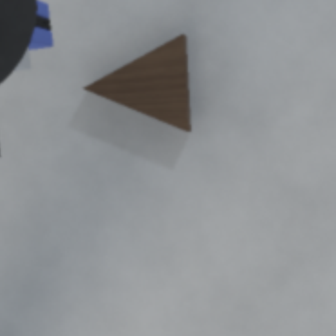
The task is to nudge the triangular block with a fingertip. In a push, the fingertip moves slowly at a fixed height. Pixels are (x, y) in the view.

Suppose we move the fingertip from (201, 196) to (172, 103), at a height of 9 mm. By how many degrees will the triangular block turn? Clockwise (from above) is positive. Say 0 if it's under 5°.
-26
